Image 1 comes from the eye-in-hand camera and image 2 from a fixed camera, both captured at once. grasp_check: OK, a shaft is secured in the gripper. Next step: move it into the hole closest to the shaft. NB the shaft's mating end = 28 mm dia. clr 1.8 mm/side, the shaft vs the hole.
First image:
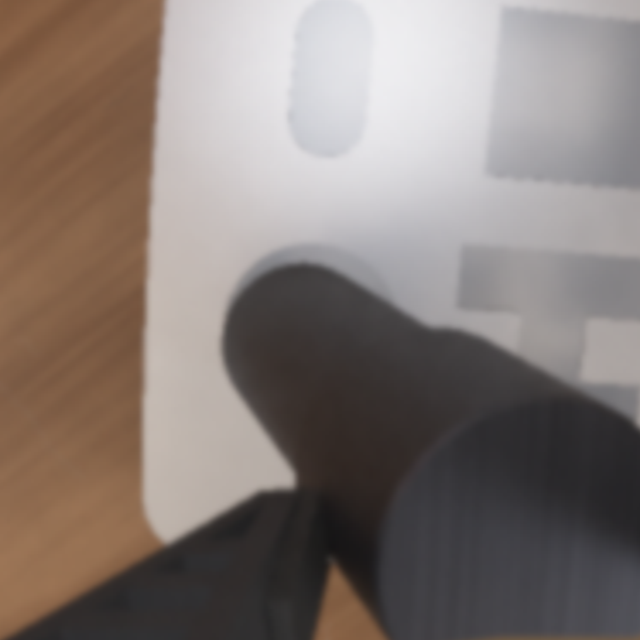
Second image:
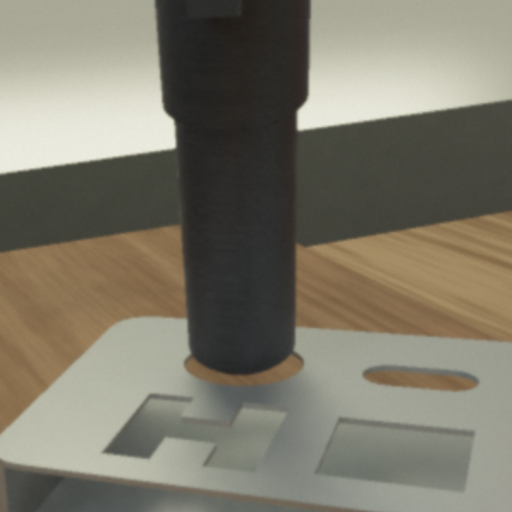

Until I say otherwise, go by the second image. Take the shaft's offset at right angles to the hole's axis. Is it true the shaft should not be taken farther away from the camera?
Yes
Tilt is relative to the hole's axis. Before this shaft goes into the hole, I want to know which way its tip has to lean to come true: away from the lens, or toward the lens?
Toward the lens
